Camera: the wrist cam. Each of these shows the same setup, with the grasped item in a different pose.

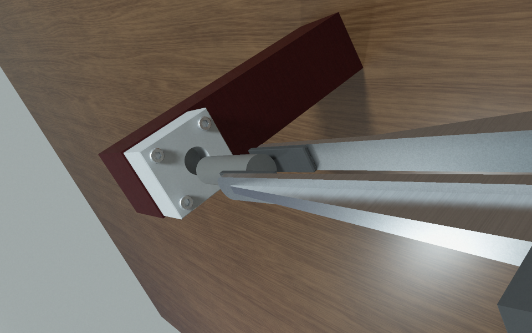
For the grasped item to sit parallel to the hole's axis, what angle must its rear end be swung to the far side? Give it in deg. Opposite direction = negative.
5
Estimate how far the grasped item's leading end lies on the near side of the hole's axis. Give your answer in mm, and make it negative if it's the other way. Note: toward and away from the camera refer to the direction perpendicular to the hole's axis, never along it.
3.3
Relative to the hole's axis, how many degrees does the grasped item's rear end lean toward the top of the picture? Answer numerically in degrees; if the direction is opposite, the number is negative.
0
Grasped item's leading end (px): [209, 170]
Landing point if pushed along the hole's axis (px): [191, 170]

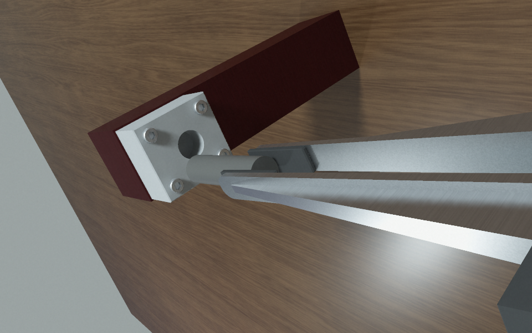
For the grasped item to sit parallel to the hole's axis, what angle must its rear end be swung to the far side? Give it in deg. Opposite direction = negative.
0
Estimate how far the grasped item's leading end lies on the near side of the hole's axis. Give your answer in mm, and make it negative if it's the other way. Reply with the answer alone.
4.5
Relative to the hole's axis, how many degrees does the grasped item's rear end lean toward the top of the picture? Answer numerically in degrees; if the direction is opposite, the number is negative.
0
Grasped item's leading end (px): [198, 168]
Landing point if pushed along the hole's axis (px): [181, 167]
